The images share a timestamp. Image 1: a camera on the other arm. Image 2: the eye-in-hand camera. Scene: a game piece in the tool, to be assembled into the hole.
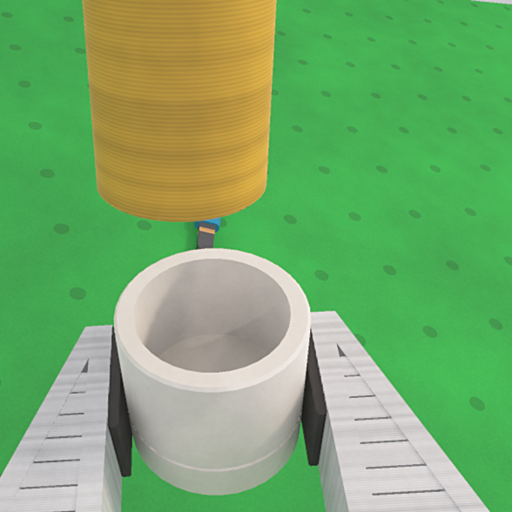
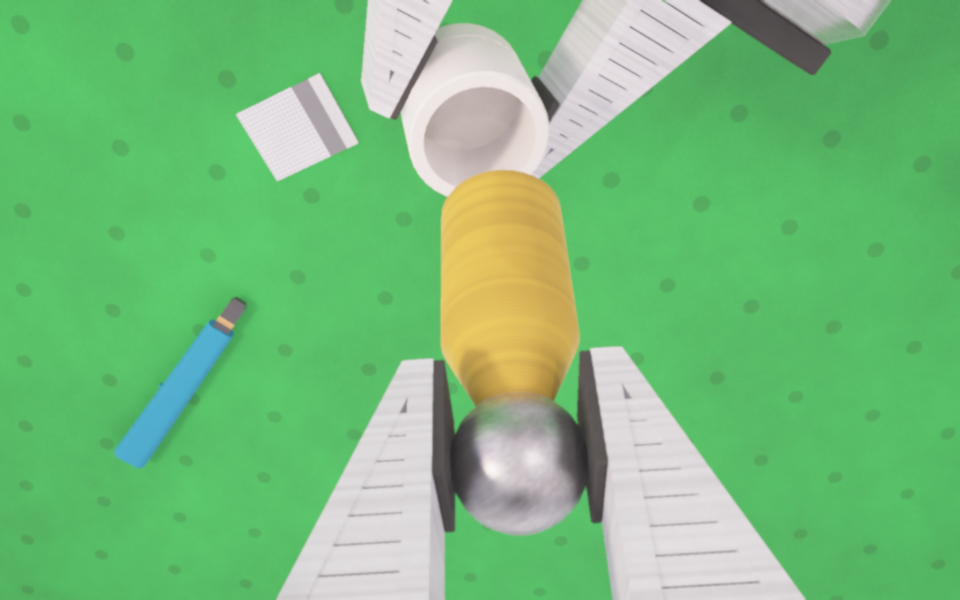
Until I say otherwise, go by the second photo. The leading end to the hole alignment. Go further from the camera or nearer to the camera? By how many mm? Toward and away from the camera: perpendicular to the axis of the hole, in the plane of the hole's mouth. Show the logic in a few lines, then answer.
The second photo: leading end at [501, 215], hole at [480, 140]
The first photo: leading end at [181, 185], hole at [211, 310]
Let g be the gap along the axis, d the offset away from the second photo's camera, and s the offset to the right in the second photo
s ≈ -1.0 mm
In the second photo it looks 12.5 mm out along the axis: 0.49 g + 0.87 d + 0.01 s = 12.5
In the first photo it looks 14.7 mm out along the axis: 0.69 g + 0.46 d - 0.56 s = 14.7
Solving: g = 17.5 mm, d = 4.5 mm
Answer: Nearer, 4.5 mm
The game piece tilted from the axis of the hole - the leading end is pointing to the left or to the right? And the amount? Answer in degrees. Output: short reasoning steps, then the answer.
Leading end at [501, 215]
50 mm back along its center line: [520, 484]
If it were straight, that would be at [583, 443]
The difference has a component of 74.4 px to the left
At about 8.32 px/mm, that's 74.4 / 8.32 = 8.9 mm
Its tail end leans asin(8.9 / 50) = 10° that way, so its leading end points to the right
Answer: Right, 10 degrees
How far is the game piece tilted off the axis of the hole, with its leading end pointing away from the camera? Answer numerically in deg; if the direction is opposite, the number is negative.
-6
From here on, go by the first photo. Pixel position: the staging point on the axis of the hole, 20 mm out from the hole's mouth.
[207, 184]
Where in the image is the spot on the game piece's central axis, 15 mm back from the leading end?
[179, 55]
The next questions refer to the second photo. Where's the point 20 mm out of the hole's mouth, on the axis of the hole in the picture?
[501, 199]
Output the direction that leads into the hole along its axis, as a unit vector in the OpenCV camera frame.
[-0.18, -0.61, 0.77]
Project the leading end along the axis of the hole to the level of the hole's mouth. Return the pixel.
[482, 164]
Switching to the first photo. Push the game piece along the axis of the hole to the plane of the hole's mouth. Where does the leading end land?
[188, 291]
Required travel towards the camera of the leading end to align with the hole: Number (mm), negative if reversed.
3.8
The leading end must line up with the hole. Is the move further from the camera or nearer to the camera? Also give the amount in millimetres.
Nearer, 3.8 mm
